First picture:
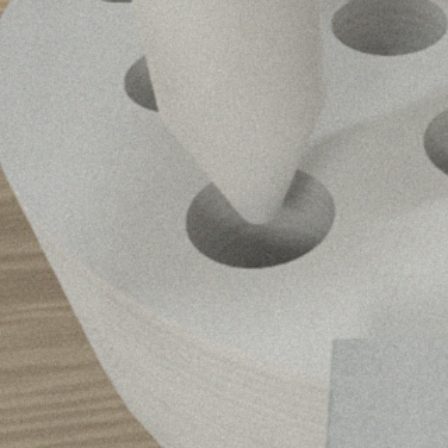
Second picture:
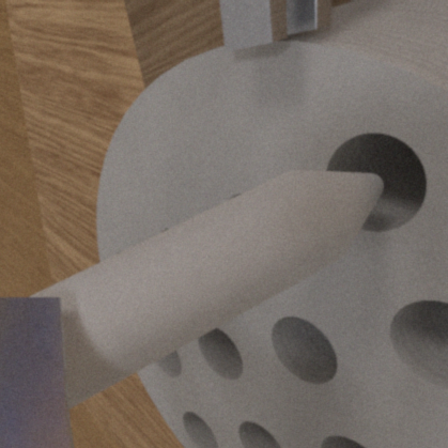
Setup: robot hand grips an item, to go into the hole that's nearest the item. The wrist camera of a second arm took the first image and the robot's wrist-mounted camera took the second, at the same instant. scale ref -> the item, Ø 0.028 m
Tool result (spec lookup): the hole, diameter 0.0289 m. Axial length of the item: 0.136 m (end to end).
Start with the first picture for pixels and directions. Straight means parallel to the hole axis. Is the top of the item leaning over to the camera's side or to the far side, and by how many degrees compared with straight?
To the far side, 2 degrees.

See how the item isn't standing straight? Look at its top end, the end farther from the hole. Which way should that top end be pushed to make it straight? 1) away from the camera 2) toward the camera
2

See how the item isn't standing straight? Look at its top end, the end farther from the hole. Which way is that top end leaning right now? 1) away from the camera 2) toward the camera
1

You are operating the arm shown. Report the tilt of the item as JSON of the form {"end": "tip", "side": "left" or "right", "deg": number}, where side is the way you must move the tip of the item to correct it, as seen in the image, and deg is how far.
{"end": "tip", "side": "right", "deg": 2}

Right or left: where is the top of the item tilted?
right
